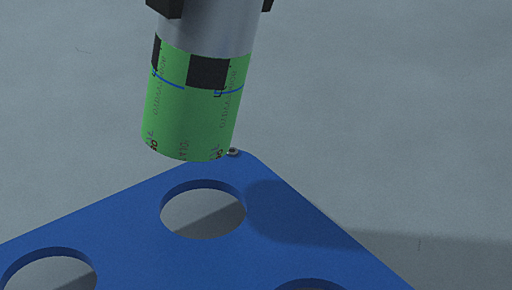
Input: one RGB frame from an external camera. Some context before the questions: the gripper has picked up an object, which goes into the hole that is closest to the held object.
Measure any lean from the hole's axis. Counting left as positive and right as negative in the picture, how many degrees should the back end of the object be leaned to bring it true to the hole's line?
13°
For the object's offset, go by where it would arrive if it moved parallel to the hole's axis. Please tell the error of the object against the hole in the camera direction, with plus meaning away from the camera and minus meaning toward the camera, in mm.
+6.9 mm
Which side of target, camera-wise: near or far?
Far.
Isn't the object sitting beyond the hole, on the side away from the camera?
Yes
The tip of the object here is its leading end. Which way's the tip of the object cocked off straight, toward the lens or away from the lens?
Toward
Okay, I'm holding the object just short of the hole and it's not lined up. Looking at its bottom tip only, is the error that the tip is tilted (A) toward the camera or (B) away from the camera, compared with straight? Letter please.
A
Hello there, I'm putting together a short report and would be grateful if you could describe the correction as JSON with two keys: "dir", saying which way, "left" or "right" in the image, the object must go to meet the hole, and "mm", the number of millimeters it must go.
{"dir": "right", "mm": 4.1}
